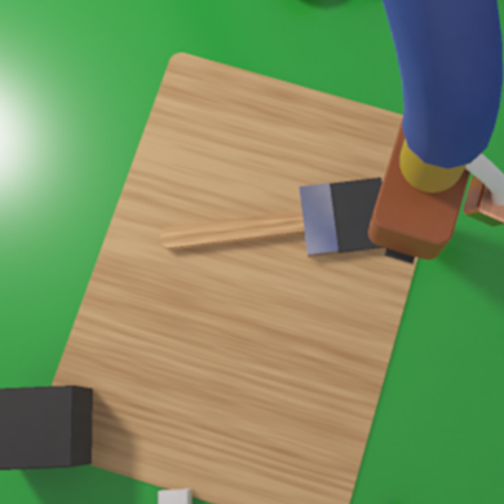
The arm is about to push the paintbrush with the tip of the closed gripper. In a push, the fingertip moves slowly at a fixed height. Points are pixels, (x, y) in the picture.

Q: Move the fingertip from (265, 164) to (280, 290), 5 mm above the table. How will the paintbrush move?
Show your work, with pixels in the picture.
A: In the picture, it goes mostly down.
The center of mass is at (303, 221).
The push's line passes left of the center of mass.
Pushing down, left of the center of mass, turns it counterclockwise.
Answer: It slides, and turns counterclockwise by about 45° (seen from above).
